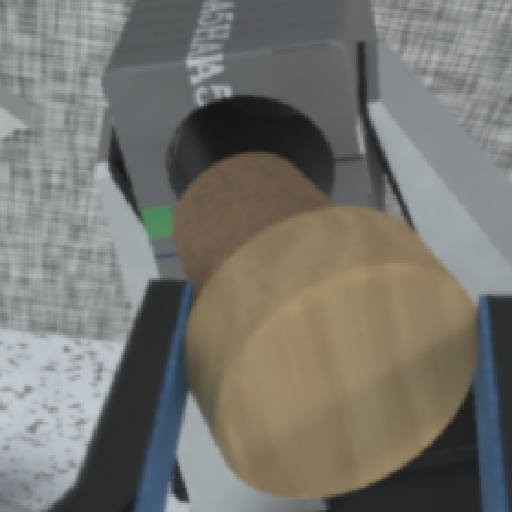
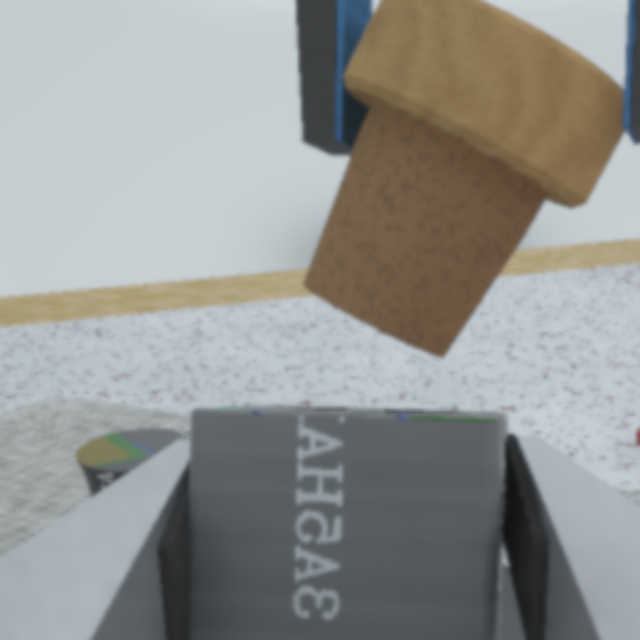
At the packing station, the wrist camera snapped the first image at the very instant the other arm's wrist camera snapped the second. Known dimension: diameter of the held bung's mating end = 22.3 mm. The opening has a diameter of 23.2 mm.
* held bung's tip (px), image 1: [241, 217]
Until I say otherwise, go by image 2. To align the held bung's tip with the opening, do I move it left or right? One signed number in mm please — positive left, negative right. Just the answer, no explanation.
-0.2
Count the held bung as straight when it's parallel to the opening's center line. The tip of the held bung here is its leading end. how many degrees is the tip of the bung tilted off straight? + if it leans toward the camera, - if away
-9°
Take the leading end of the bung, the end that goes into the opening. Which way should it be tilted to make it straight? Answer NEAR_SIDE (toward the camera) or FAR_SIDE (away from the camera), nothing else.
NEAR_SIDE
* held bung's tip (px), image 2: [374, 320]
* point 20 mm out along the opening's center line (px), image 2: [377, 241]
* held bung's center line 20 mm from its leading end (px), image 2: [453, 165]
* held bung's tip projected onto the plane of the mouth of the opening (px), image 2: [371, 410]
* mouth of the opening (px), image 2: [372, 410]
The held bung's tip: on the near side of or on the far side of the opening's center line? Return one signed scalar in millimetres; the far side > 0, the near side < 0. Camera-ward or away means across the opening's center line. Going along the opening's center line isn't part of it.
-0.4
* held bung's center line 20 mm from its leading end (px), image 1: [302, 309]
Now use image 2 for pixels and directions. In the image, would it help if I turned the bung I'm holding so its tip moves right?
Yes
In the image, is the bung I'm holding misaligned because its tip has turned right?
No
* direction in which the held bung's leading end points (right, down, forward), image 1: [-0.39, -0.47, 0.79]
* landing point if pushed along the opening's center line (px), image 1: [250, 172]
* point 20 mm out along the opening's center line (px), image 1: [233, 259]
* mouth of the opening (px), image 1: [250, 169]
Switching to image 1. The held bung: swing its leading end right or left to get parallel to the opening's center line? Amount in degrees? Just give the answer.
26° right
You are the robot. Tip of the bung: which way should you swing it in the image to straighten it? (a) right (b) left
a
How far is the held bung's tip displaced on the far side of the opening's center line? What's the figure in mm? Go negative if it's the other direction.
+0.4
